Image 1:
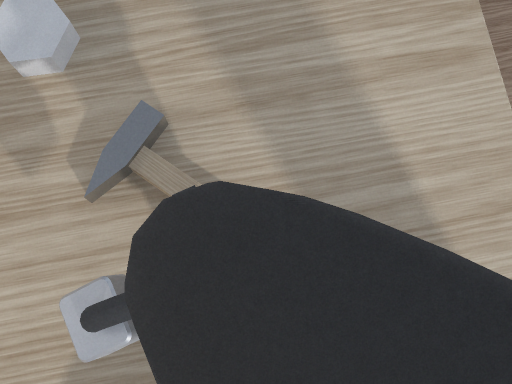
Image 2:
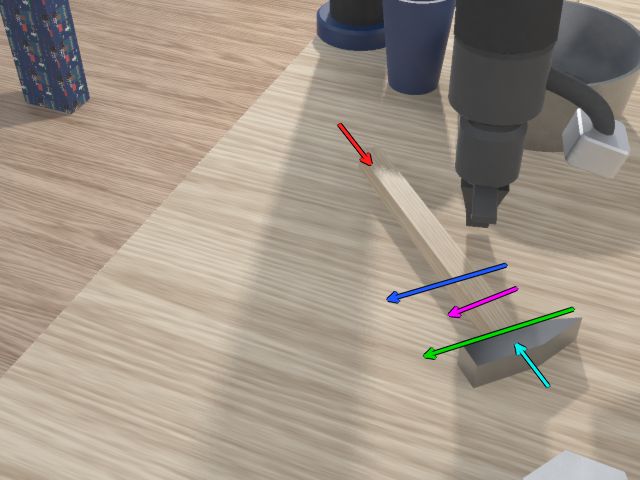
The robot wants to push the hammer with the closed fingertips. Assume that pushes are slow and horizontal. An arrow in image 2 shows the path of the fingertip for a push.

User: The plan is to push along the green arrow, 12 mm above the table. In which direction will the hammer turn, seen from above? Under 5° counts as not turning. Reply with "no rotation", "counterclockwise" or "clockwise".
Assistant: clockwise
